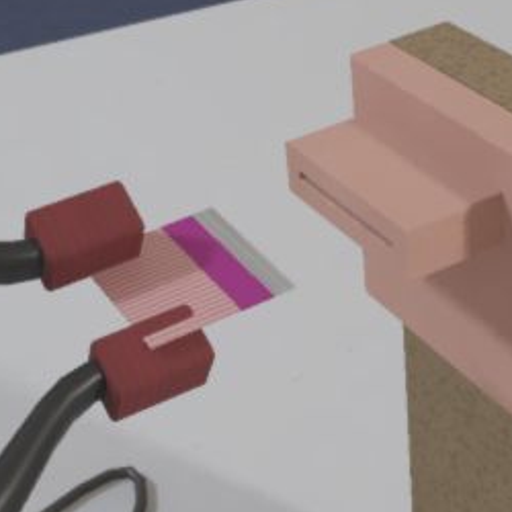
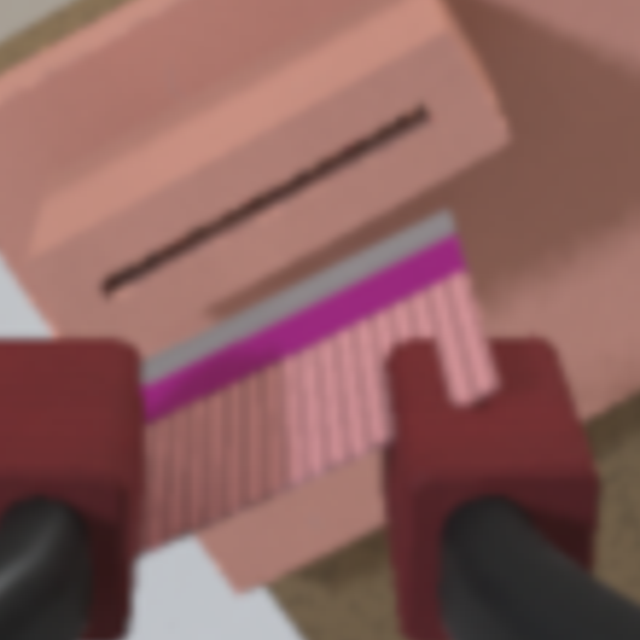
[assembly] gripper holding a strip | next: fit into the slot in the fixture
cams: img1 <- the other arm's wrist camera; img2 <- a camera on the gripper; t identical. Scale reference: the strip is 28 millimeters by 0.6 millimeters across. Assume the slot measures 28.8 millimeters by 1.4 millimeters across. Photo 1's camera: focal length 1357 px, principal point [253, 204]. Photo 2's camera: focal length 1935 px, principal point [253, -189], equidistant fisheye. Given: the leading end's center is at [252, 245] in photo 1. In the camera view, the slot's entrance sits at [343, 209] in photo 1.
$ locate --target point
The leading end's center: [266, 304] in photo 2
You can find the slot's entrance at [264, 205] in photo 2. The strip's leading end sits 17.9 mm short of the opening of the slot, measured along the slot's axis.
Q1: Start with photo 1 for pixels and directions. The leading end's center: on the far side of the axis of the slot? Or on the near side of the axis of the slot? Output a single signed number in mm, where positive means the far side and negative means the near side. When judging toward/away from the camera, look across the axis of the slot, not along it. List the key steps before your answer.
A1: Photo 1: leading end at [252, 245], slot at [343, 209]
Photo 2: leading end at [266, 304], slot at [264, 205]
Let g be the gap along the axis, d the offset away from photo 1's camera, and s the offset downward in photo 1
s ≈ 0.1 mm
In photo 1 it looks 16.2 mm out along the axis: 0.9 g + 0.43 d = 16.2
In photo 2 it looks 6.9 mm out along the axis: 0.37 g + 0.84 d + 0.39 s = 6.9
Solving: g = 17.9 mm, d = 0.3 mm
Answer: 0.3
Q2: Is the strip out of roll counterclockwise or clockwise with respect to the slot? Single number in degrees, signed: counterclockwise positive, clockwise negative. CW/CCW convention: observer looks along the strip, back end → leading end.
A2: -2
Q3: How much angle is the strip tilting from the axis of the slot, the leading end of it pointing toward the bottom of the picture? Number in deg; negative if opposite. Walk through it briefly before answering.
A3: Leading end at [252, 245]
20 mm back along its center line: [143, 289]
If it were straight, that would be at [143, 288]
The difference has a component of 1.2 px toward the bottom of the picture
At about 6.25 px/mm, that's 1.2 / 6.25 = 0.2 mm
Its back end leans asin(0.2 / 20) = 1° that way, so its leading end points toward the top of the picture
Answer: -1
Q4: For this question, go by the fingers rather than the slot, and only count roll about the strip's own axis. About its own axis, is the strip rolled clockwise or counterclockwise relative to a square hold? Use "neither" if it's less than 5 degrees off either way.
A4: counterclockwise
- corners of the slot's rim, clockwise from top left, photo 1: [299, 172], [391, 243], [391, 250], [300, 179]
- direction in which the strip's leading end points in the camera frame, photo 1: [0.86, -0.34, 0.37]
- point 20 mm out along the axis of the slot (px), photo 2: [266, 313]
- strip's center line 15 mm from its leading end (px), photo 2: [270, 407]
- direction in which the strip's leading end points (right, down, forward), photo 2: [-0.01, -0.18, 0.98]
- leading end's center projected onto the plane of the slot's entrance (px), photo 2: [264, 208]
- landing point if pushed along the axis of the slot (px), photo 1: [343, 210]
